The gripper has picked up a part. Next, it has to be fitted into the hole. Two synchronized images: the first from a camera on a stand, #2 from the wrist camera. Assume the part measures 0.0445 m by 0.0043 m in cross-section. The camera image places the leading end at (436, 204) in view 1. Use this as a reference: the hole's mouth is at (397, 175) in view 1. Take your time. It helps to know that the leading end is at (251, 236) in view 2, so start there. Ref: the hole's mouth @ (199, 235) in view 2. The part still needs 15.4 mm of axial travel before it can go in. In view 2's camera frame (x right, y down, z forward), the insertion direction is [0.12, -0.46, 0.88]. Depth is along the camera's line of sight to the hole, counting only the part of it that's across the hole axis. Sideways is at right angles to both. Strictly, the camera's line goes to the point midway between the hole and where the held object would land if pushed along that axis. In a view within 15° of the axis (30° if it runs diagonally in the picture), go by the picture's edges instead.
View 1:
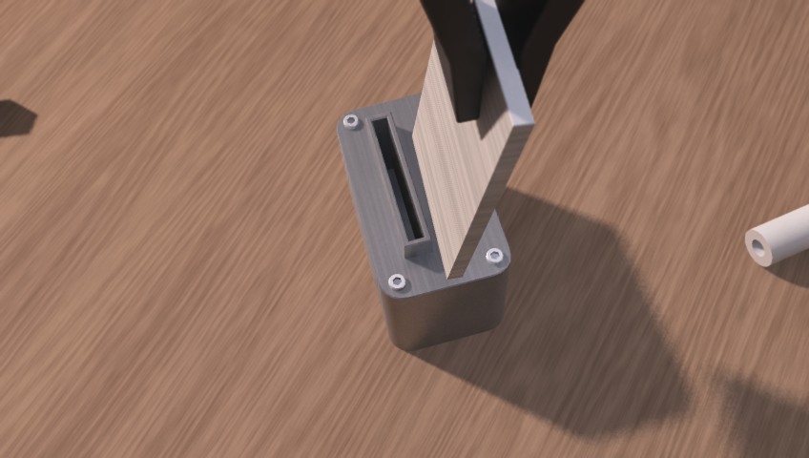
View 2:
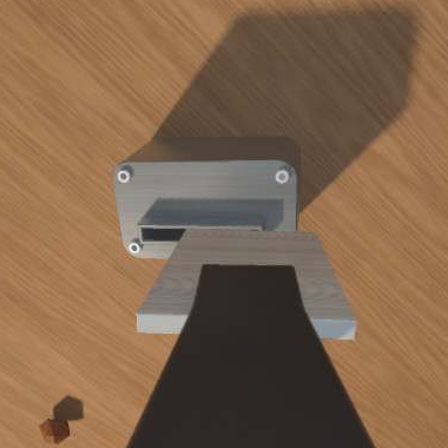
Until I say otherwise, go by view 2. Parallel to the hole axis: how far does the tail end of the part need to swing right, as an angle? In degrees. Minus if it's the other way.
-2

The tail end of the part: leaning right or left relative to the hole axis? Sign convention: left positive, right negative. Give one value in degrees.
-2

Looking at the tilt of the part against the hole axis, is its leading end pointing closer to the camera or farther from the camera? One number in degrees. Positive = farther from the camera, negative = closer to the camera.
+10

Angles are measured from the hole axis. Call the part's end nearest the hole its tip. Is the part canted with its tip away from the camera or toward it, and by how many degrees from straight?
Tip away from the camera, 10°

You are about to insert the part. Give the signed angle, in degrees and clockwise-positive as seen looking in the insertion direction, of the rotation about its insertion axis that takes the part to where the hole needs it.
-3°

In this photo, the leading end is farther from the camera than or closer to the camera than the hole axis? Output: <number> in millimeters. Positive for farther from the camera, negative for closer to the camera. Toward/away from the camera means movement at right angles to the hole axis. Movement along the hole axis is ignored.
-15
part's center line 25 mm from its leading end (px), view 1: (450, 159)
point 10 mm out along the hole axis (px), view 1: (394, 157)
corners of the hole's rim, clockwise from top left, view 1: (371, 120), (386, 116), (424, 236), (408, 240)
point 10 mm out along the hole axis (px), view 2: (193, 245)
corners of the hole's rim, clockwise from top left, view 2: (141, 228), (257, 230), (258, 242), (143, 240)
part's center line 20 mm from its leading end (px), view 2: (250, 251)
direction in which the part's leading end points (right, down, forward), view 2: [0.02, -0.33, 0.94]
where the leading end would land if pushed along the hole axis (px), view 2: (255, 220)
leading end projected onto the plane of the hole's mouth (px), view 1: (437, 231)
